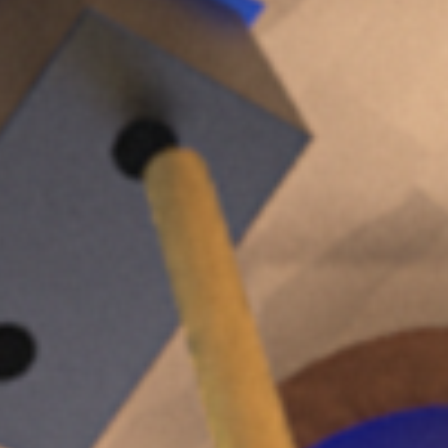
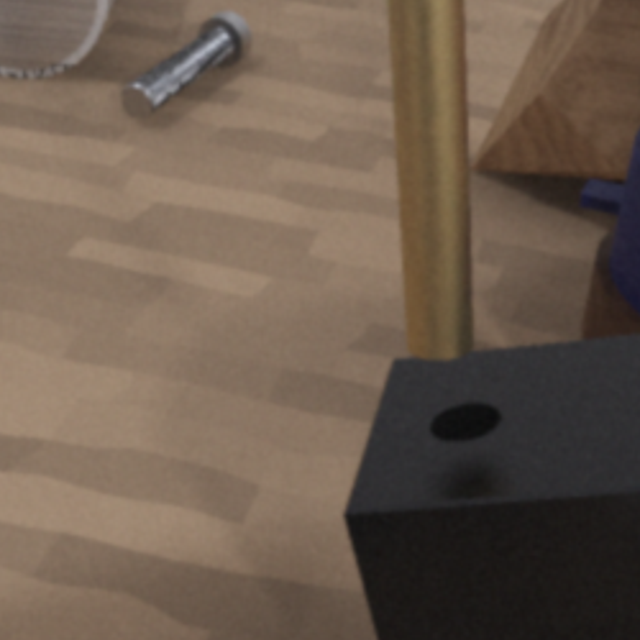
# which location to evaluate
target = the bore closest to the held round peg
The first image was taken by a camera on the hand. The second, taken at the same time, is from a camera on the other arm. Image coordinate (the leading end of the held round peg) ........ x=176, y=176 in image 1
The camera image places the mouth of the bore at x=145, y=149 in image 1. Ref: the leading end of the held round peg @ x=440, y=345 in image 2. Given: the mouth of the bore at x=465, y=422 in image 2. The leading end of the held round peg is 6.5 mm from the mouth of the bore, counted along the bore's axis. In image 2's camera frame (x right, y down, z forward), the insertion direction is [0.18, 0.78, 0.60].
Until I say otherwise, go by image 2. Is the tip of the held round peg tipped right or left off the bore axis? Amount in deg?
left, 8°
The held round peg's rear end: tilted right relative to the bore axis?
yes
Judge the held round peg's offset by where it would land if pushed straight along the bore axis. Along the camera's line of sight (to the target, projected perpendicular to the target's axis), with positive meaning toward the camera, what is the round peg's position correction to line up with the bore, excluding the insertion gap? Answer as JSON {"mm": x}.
{"mm": 1.3}
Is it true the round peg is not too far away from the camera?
No
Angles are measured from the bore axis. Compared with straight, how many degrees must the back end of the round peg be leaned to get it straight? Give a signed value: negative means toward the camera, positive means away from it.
-2°
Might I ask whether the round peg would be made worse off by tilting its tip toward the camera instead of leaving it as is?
Yes
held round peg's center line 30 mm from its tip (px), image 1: x=239, y=396
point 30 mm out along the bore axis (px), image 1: x=212, y=307
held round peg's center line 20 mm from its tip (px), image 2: x=429, y=86
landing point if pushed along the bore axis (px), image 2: x=454, y=416
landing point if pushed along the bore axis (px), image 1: x=163, y=146
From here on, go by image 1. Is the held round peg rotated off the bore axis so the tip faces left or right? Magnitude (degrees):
right, 4°
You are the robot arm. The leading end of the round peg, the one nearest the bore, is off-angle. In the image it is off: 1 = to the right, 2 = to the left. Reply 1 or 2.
1
